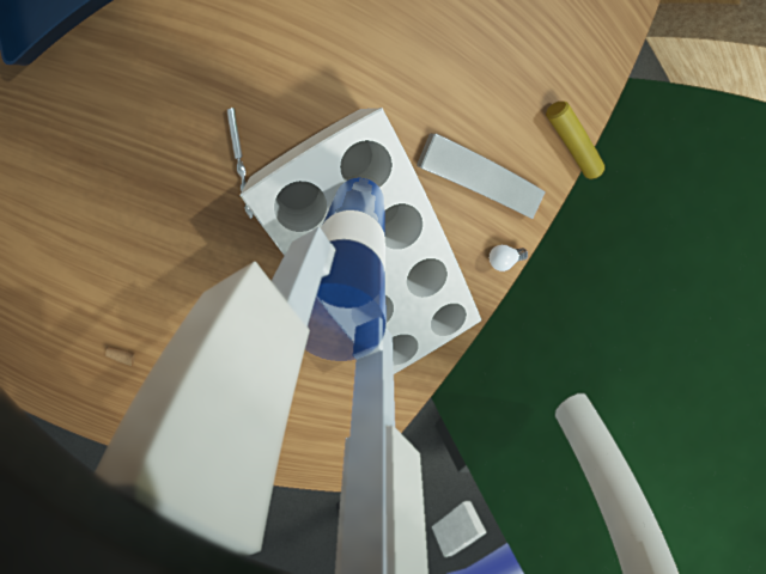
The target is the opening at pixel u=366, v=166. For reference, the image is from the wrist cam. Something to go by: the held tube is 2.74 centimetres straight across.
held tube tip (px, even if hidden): [359, 201]
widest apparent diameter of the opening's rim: 53 px
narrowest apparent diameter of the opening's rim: 51 px
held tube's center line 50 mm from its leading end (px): [352, 237]
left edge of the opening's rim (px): [340, 167]
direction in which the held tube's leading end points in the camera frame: [0.00, -0.54, 0.84]
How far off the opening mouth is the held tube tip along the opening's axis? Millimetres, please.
Can't tell exactly at this size: about 0 to 13 mm. A closer look would help.
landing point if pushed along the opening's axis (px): [357, 198]
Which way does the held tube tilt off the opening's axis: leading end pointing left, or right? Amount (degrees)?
right, 15°
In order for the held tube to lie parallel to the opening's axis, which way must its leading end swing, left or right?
left
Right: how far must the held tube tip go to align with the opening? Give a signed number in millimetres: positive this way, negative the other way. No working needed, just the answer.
6
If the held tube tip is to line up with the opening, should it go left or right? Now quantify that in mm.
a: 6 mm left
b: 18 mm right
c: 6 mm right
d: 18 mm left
c
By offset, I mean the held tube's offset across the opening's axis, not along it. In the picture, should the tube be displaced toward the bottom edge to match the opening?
No
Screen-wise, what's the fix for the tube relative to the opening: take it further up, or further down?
Take it further up on the screen.
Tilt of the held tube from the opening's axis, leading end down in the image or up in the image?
up
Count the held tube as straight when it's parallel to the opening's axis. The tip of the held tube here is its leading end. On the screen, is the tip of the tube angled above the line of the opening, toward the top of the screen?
Yes
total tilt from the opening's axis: 16°
